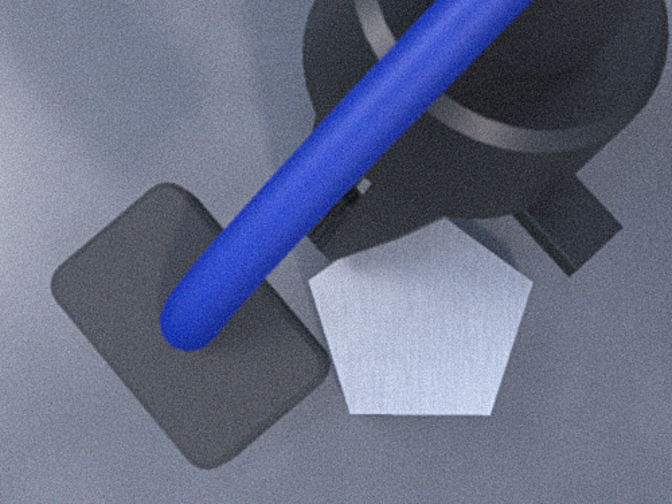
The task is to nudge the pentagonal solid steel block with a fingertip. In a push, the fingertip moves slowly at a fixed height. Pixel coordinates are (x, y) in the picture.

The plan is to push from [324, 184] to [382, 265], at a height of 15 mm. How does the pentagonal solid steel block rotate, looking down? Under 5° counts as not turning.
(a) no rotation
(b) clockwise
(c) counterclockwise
a

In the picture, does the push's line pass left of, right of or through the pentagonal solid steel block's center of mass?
Through it

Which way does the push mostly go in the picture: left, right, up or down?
down
